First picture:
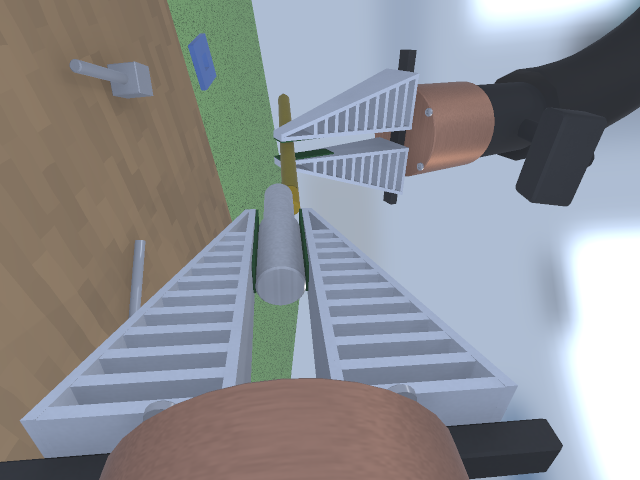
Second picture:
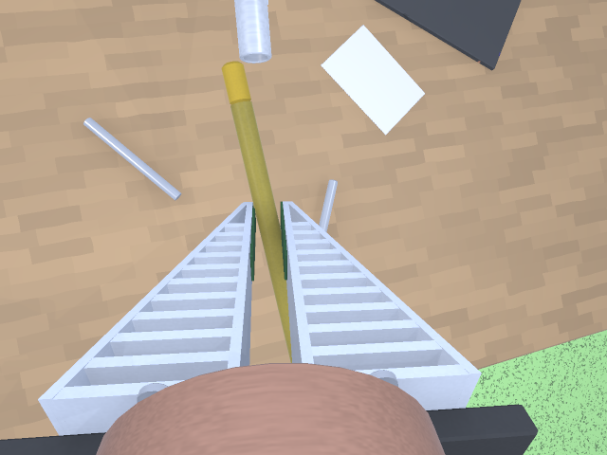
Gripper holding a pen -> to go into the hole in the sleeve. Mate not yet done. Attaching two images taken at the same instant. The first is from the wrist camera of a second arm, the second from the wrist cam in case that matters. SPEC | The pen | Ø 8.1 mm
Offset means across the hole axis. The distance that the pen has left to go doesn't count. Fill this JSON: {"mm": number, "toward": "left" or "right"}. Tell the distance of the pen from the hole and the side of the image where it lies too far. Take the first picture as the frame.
{"mm": 5.4, "toward": "right"}
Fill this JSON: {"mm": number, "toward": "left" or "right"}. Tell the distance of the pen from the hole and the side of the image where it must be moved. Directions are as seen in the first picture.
{"mm": 5.4, "toward": "left"}
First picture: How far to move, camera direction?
8.9 mm toward the camera.
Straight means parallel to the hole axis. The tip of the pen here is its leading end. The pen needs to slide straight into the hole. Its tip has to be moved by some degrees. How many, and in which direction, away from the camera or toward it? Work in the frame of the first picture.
8 degrees, toward the camera.
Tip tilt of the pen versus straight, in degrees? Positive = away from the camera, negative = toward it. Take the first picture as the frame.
+8°
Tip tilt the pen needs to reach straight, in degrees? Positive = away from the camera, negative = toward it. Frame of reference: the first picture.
-8°
